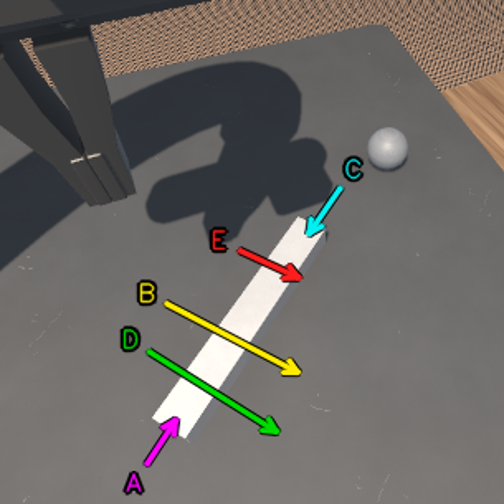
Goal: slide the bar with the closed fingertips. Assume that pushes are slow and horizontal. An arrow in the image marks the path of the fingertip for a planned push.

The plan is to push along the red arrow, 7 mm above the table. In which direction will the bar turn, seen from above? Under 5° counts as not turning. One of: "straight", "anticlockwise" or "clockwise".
clockwise

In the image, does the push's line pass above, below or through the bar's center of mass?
Above it

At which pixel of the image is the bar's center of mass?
(252, 316)

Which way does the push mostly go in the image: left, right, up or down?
right
